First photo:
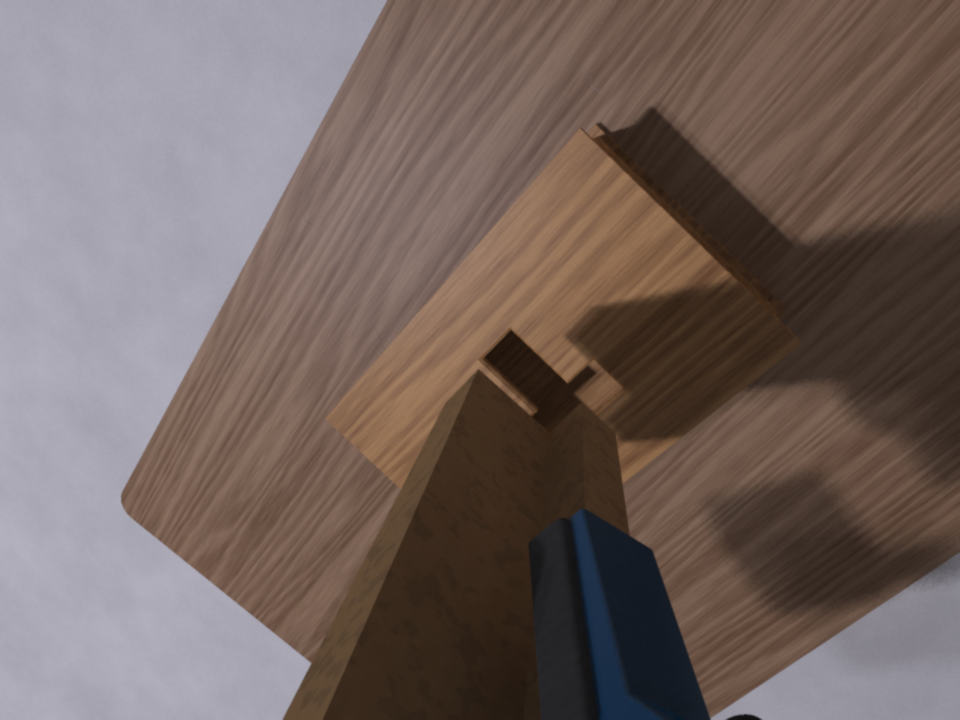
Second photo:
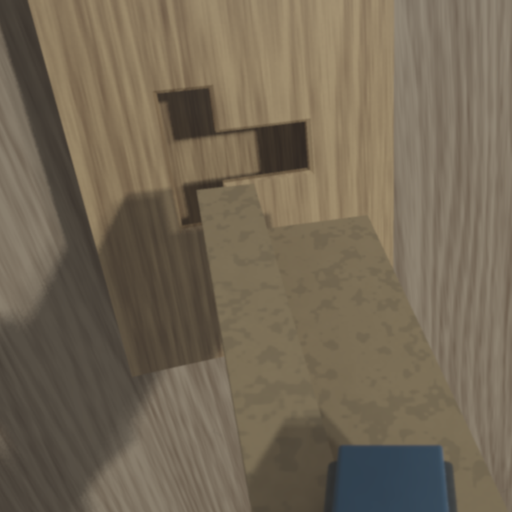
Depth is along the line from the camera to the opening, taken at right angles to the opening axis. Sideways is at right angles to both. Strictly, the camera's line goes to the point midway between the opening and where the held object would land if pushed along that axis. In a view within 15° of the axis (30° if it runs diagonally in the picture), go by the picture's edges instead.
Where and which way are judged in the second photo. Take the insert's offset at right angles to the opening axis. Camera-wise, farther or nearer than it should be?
Farther

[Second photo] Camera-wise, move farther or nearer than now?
Nearer

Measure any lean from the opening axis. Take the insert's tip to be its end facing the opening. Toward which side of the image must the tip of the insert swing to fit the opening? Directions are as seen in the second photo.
Left

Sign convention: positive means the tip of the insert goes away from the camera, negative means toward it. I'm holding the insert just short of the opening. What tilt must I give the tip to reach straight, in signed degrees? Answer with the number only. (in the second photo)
7
